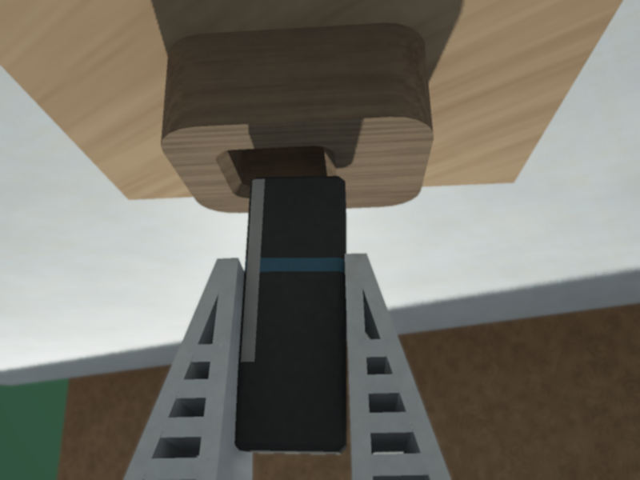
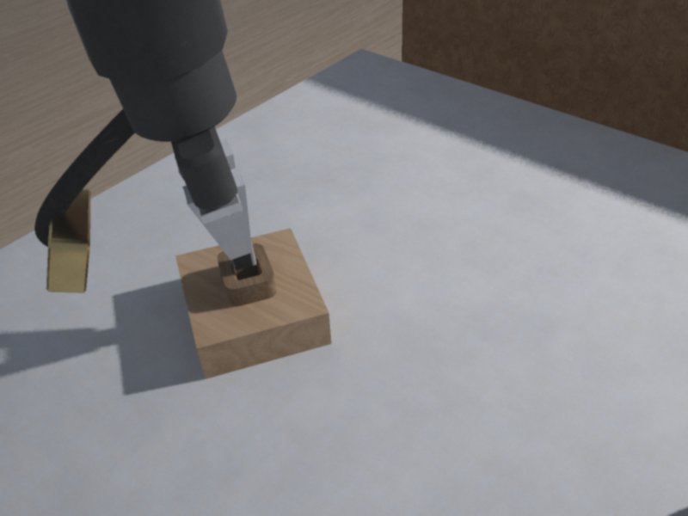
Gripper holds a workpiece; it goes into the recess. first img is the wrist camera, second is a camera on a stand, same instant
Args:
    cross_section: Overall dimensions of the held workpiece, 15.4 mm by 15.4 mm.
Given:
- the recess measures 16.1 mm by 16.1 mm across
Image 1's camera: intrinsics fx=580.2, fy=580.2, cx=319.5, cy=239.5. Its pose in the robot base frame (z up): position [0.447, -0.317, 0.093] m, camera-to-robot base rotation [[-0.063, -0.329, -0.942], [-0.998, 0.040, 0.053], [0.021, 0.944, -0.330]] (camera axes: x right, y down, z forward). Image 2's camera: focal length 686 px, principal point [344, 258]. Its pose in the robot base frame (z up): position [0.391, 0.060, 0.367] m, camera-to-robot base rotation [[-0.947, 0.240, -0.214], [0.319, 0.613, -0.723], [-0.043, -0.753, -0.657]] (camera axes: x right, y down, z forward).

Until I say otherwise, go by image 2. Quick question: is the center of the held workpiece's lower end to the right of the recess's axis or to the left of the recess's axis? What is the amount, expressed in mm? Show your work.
Tip at [243, 261], recess at [246, 268]
Gap along the axis ≈ 4.2 mm
Pushed straight in, it lands at [244, 265]
Its miss has a component of 1.0 px to the left
Scale that way ≈ 1.44 px/mm
Offset = 1.0 / 1.44 = 0.7 mm
Answer: left, 0.7 mm
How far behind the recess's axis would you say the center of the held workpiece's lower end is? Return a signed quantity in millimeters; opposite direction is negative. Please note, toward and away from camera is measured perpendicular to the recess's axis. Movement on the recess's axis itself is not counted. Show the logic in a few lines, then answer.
Image 2: tip at [243, 261], recess at [246, 268]
Image 1: tip at [301, 194], recess at [280, 174]
Let g be the gap along the axis, d the offset away from image 2's camera, and s the offset to the right in image 2
s ≈ -0.7 mm
In image 2 it looks 5.5 mm out along the axis: 0.75 g + 0.66 d = 5.5
In image 1 it looks 3.6 mm across the axis (right is positive): 1.0 d + 0.03 s = 3.6
Solving: g = 4.1 mm, d = 3.6 mm
Answer: +3.6
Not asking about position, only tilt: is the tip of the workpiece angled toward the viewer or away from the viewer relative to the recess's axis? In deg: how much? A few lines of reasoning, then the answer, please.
Tip at [243, 261]
10 mm back along its center line: [241, 250]
If it were straight, that would be at [241, 250]
The difference has a component of 0.3 px toward the viewer
At about 0.92 px/mm, that's 0.3 / 0.92 = 0.3 mm
Its back end leans asin(0.3 / 10) = 2° that way, so its tip points away from the viewer
Answer: away, 2 deg
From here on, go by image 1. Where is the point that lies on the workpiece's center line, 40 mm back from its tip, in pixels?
[293, 440]
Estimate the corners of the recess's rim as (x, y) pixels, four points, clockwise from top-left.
[224, 155], [323, 150], [328, 191], [243, 195]
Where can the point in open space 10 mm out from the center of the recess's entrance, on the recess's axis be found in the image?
[280, 228]
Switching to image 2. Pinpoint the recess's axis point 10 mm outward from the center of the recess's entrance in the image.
[244, 258]
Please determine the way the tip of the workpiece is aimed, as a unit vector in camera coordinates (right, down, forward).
[0.07, 0.72, 0.69]
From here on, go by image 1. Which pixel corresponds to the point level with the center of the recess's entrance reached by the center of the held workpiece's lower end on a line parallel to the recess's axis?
[301, 172]
